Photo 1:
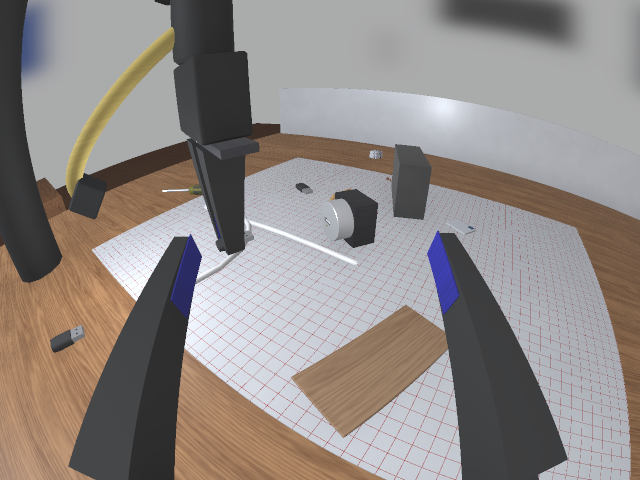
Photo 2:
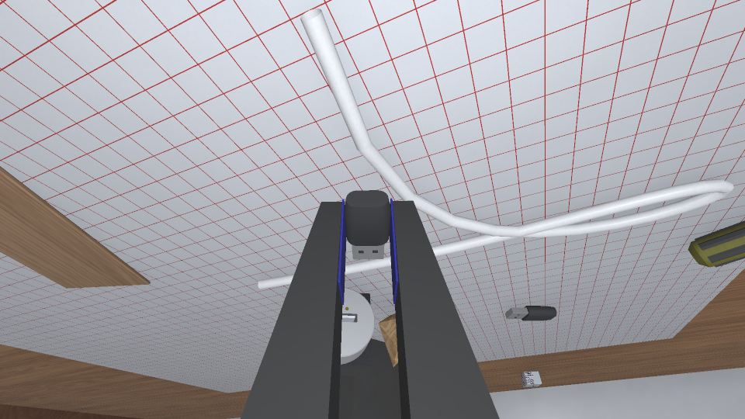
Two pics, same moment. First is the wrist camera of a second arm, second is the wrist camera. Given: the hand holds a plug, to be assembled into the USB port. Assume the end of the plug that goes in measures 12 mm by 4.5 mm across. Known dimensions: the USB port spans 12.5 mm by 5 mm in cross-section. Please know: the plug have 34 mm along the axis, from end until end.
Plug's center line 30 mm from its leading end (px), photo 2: [367, 205]
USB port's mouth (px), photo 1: [327, 220]
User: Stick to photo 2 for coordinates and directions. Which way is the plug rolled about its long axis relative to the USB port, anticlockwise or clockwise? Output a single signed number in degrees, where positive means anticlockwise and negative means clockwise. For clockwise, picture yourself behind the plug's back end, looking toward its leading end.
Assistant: -1
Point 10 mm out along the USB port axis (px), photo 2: [348, 311]
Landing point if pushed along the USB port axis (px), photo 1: [327, 218]
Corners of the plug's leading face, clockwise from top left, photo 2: [353, 249], [383, 249], [383, 259], [352, 259]
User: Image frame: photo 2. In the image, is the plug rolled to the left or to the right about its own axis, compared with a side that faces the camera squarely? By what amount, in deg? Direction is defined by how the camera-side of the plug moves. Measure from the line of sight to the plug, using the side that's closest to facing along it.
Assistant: 0 degrees
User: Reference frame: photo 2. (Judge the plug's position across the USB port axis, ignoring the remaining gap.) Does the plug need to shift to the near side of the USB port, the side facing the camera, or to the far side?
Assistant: far
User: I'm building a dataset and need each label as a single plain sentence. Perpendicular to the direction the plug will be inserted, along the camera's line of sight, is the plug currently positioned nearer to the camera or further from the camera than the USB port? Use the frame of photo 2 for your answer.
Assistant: It is positioned nearer to the camera.
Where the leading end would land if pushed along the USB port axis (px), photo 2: [346, 322]
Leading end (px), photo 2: [368, 254]
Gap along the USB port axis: 78 mm
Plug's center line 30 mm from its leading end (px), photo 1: [221, 245]
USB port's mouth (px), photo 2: [346, 317]
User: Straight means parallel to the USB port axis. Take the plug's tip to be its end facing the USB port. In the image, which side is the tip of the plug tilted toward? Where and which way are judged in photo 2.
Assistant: Right
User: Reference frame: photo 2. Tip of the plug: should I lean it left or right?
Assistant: Left.
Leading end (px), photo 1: [251, 234]
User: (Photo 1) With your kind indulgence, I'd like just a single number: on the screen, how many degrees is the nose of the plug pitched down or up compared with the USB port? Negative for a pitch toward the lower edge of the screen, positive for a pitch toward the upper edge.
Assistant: +6°
